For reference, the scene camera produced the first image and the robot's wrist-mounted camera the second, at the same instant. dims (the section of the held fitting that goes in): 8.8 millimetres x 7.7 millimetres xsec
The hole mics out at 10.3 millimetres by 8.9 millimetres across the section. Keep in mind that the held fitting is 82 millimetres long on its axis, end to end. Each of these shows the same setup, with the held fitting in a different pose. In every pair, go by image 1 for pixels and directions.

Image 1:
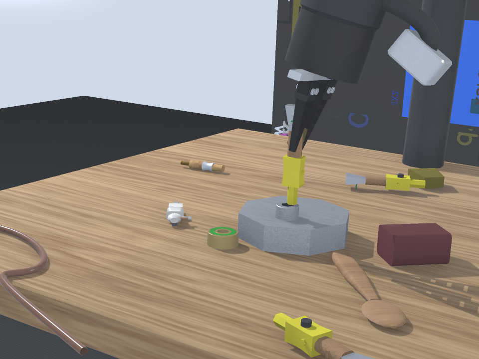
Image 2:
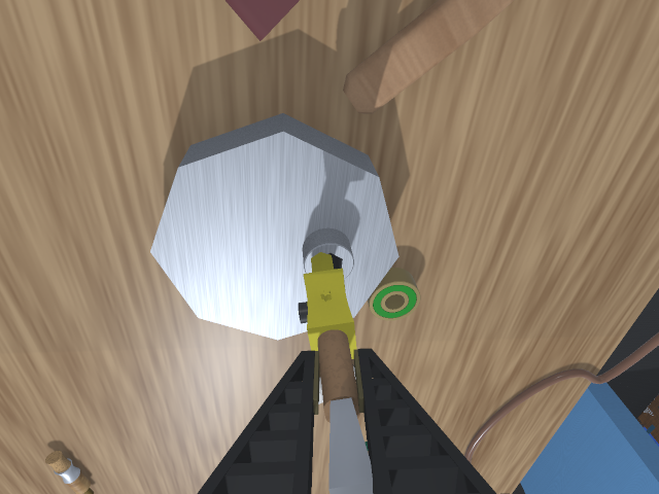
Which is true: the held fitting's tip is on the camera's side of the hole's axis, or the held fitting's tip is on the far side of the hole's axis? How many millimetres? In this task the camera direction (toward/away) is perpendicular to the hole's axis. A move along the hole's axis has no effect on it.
Far side, 1.6 mm

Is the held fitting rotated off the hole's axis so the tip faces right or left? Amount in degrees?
0 degrees

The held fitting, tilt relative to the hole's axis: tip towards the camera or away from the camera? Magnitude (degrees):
0 degrees

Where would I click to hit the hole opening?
(287, 204)

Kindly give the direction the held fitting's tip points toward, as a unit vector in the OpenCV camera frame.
[-0.03, 0.97, 0.25]

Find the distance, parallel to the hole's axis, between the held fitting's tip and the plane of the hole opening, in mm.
0.6 mm

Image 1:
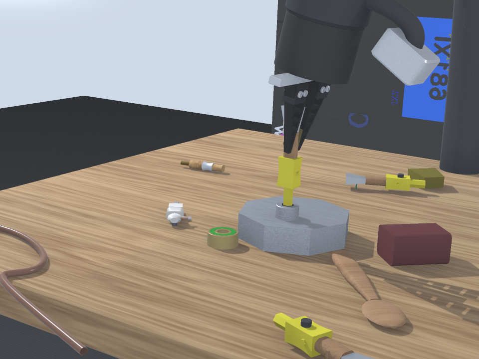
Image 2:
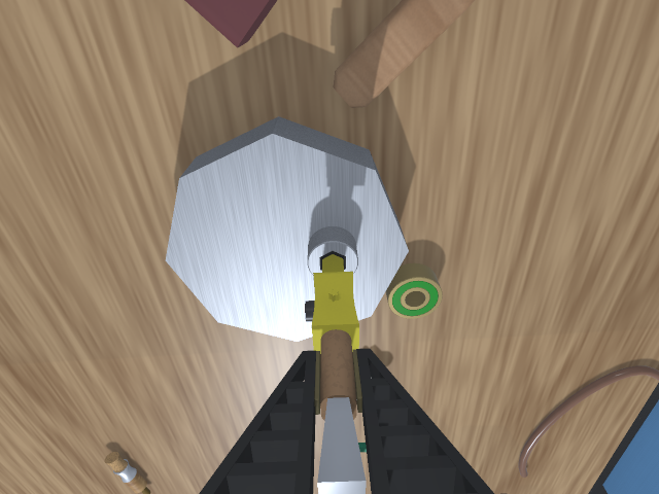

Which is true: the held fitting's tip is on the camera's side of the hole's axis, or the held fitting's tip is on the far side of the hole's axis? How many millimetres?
0.0 mm

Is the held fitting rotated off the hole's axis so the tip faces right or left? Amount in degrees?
0 degrees

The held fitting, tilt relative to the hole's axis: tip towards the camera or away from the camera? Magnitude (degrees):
0 degrees

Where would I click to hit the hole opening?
(287, 204)

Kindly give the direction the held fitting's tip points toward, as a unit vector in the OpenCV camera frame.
[-0.04, 0.97, 0.25]

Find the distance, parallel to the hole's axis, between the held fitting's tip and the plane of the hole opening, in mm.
0.1 mm

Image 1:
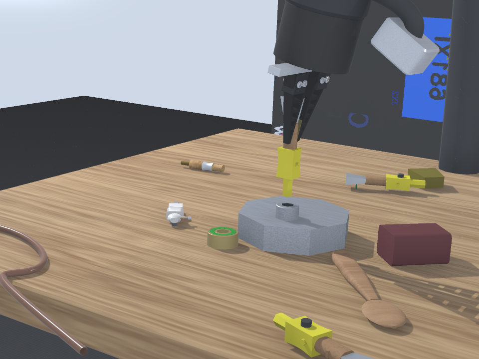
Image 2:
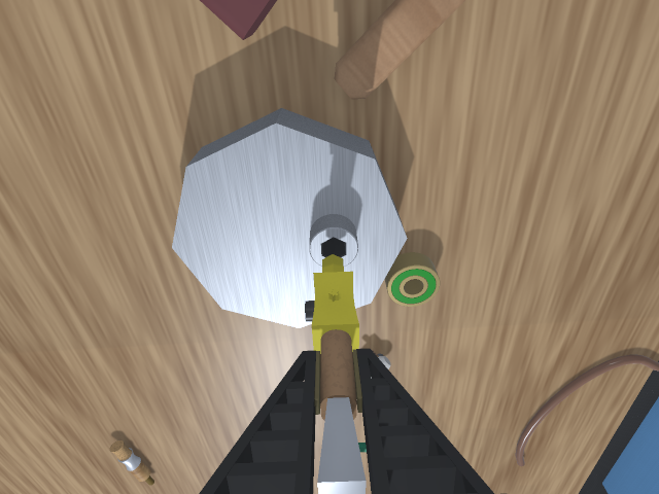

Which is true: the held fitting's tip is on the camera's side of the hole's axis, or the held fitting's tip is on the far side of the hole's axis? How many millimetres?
Far side, 1.2 mm

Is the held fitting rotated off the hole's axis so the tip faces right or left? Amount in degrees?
0 degrees

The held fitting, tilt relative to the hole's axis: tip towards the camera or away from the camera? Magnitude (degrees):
0 degrees

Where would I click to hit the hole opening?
(287, 204)

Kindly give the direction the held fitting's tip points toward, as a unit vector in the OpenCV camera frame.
[-0.04, 0.97, 0.25]

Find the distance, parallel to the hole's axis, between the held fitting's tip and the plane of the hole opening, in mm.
7.5 mm

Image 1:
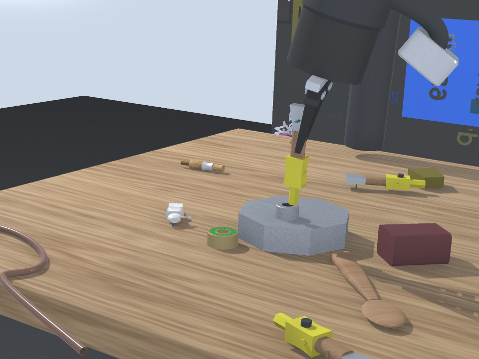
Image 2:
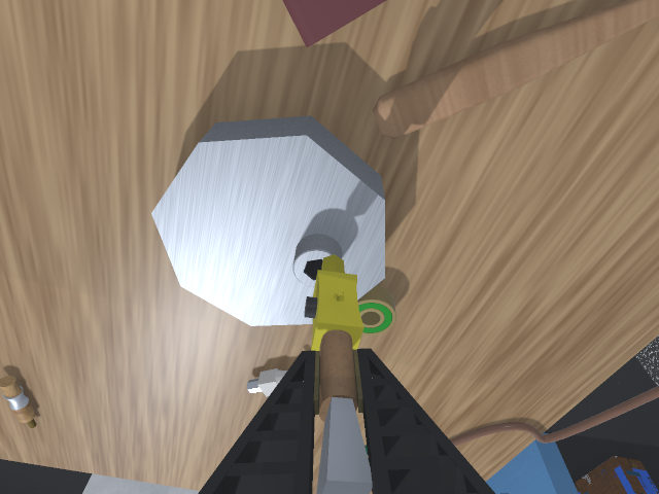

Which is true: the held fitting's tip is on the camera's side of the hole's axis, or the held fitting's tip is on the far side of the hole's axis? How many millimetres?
Camera's side, 7.1 mm

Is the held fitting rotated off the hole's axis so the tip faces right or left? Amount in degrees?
Left, 2 degrees

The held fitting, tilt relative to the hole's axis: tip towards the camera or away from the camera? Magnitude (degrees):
Away, 3 degrees

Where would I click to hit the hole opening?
(287, 204)

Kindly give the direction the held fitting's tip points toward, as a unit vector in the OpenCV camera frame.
[-0.06, 0.95, 0.31]

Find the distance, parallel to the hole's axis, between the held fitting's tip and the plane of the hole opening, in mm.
3.2 mm

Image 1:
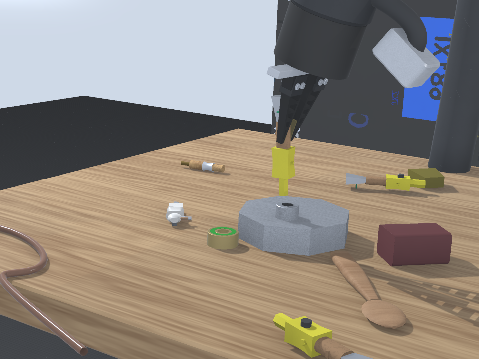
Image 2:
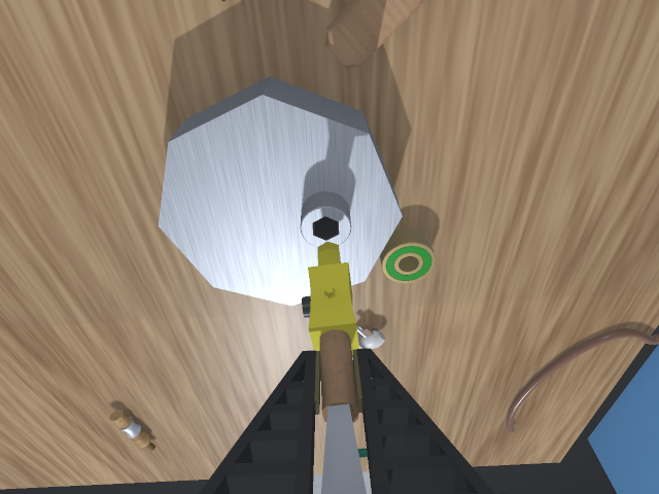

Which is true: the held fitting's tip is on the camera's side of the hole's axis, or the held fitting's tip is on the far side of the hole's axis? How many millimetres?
Far side, 1.3 mm

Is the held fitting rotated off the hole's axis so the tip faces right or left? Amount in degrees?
Right, 3 degrees

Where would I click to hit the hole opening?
(287, 204)

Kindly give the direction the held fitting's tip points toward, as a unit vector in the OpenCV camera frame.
[0.02, 0.97, 0.25]

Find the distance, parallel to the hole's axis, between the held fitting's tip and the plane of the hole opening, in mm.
7.9 mm

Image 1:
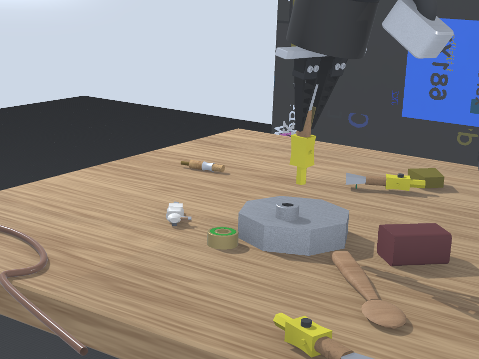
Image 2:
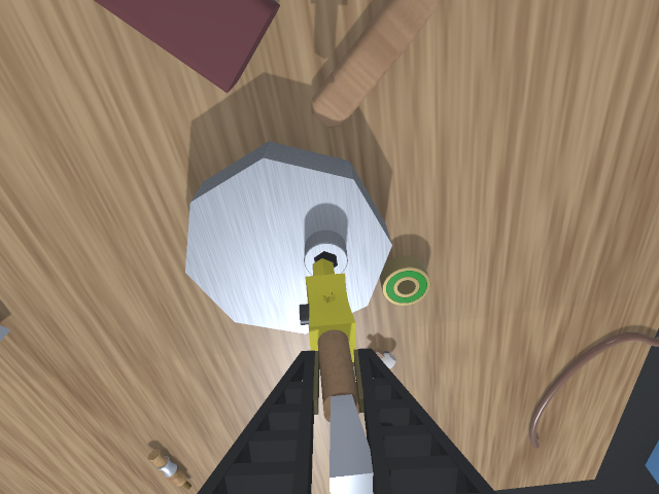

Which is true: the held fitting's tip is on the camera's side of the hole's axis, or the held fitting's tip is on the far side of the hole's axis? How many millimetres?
Camera's side, 5.6 mm

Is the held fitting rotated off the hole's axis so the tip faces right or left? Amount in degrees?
Right, 1 degree

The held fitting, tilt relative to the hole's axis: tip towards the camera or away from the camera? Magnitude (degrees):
Away, 4 degrees

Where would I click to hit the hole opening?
(287, 204)

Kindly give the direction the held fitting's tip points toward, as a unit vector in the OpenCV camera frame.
[-0.02, 0.95, 0.32]

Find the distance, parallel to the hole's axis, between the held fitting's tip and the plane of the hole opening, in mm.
20.5 mm
